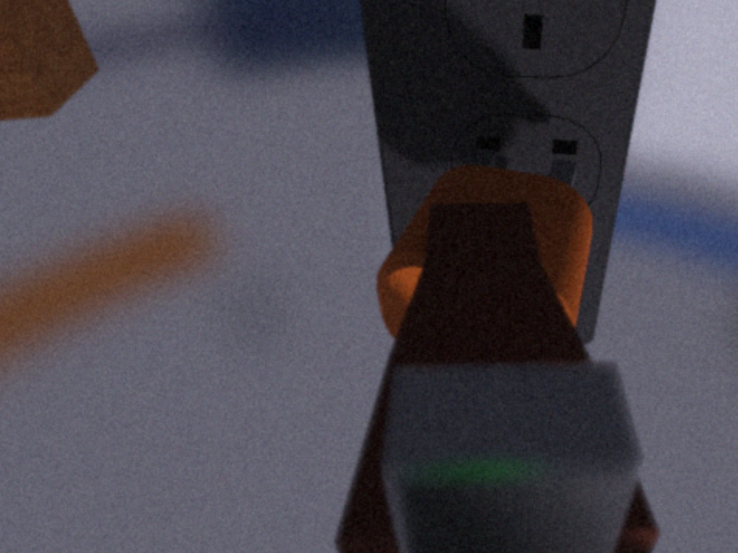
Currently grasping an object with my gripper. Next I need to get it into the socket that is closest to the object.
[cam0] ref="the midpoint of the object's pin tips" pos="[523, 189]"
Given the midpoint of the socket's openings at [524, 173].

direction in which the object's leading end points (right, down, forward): [0.28, -0.55, 0.78]
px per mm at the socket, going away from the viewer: 2.8
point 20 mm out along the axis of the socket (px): [523, 213]
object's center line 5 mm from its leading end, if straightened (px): [522, 199]
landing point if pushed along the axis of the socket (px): [523, 171]

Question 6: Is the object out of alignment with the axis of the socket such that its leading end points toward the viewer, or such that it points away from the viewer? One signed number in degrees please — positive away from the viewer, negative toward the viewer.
0

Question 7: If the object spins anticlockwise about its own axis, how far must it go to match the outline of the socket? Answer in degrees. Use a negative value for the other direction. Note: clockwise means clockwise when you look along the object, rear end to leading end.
0

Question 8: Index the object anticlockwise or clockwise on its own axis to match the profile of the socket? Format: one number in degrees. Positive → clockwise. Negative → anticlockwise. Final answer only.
0

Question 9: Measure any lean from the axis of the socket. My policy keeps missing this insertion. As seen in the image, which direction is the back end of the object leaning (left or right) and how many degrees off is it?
Left, 11 degrees

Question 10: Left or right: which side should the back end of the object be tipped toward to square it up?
Right
